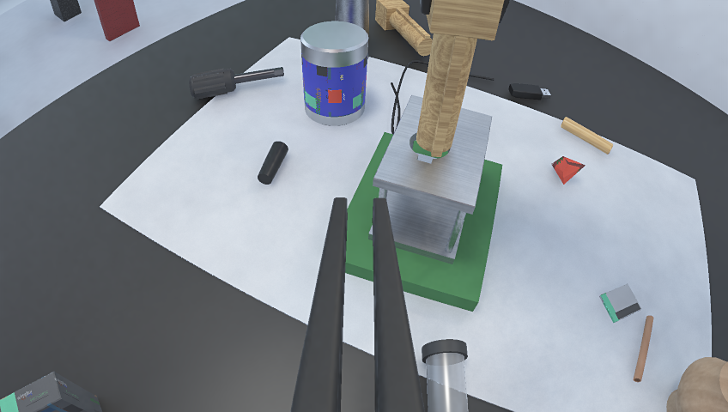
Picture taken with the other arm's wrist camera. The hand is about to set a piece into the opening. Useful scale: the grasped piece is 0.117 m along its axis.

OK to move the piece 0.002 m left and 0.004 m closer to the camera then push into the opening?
No. Turn the piece 17° clockwise, as seen from its upper end. Then make that move, and slide it straight in.
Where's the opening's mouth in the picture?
(429, 144)
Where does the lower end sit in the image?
(434, 140)
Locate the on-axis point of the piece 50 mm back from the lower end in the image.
(448, 73)
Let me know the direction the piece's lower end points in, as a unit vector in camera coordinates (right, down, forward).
[-0.05, 0.65, 0.76]
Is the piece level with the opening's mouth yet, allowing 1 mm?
yes
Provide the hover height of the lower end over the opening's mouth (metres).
0.000 m
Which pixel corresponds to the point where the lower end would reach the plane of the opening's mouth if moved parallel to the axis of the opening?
(434, 140)
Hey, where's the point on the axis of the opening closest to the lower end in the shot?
(430, 143)
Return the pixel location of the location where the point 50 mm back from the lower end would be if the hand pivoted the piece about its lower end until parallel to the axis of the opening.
(447, 74)
